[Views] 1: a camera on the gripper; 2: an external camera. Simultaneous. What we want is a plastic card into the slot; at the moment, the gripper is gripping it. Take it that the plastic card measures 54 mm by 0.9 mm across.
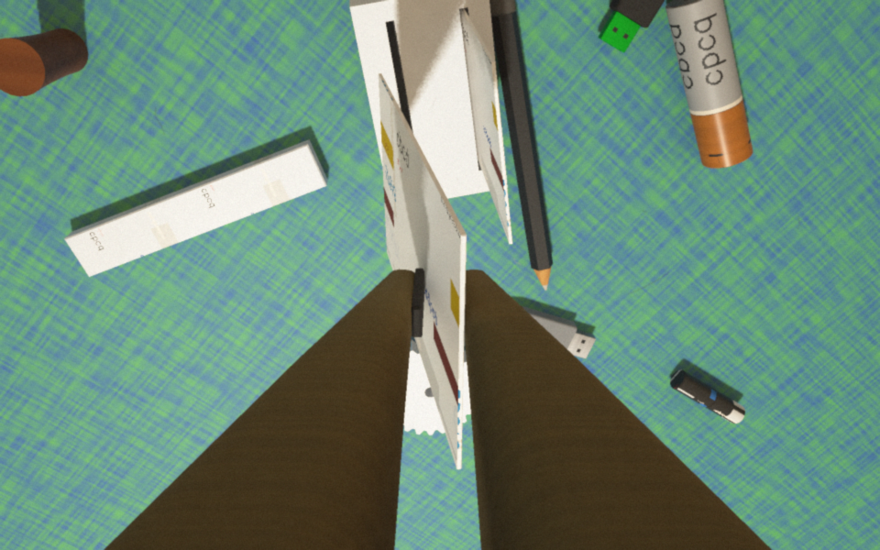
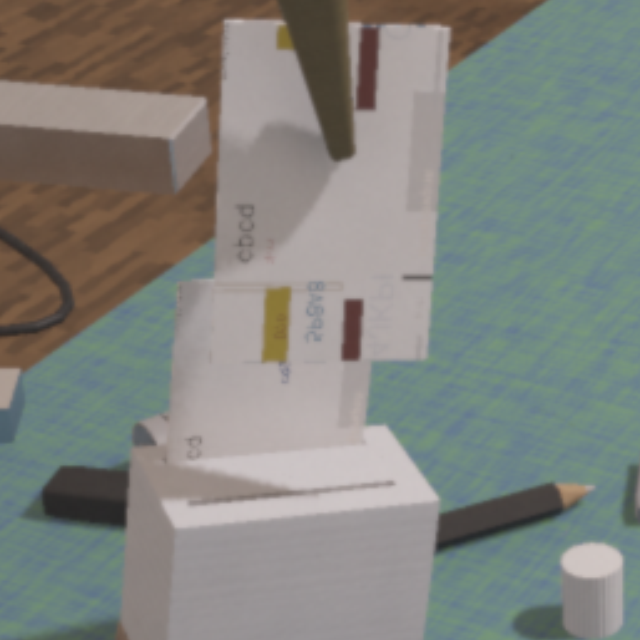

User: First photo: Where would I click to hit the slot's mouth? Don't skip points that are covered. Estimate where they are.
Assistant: [404, 106]
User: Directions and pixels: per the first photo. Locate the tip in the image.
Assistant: [384, 169]
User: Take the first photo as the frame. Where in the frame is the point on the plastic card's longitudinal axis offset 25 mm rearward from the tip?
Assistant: [400, 209]
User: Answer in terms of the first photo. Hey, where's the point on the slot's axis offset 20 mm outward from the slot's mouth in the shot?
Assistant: [409, 130]
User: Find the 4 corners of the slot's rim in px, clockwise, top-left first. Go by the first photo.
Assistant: [385, 21], [394, 20], [421, 181], [414, 182]
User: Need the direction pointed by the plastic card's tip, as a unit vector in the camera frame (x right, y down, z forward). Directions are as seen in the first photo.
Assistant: [-0.22, -0.53, 0.82]
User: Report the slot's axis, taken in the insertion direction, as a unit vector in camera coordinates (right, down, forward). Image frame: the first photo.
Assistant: [-0.11, -0.55, 0.83]
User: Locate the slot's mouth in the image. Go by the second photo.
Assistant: [293, 493]
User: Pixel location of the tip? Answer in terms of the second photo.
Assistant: [320, 361]
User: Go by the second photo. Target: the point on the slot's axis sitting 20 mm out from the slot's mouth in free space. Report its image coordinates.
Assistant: [299, 425]
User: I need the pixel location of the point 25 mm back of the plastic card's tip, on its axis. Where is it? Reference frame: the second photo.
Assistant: [325, 266]
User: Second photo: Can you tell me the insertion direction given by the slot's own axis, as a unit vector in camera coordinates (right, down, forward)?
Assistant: [-0.16, 0.90, 0.41]
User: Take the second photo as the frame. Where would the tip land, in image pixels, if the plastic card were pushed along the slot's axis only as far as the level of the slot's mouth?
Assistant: [305, 510]
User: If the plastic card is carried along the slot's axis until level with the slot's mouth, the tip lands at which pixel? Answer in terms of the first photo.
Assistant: [378, 112]
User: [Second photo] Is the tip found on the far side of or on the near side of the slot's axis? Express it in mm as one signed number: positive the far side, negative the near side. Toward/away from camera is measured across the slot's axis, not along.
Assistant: -8.2
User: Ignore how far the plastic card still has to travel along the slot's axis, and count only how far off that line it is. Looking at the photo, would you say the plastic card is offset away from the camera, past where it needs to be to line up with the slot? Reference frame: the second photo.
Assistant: No
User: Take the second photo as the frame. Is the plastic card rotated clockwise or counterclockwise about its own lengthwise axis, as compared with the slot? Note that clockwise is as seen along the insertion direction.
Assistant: clockwise
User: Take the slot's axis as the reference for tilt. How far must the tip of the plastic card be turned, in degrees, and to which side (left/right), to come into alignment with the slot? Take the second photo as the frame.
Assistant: 2 degrees, left
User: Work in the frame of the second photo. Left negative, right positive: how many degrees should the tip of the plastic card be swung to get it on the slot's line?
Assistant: -2°
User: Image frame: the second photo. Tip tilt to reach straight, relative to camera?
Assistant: 6° away from the camera.
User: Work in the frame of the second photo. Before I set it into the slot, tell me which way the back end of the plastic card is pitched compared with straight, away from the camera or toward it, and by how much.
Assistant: Away from the camera by 6°
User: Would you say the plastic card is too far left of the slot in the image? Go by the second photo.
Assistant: No
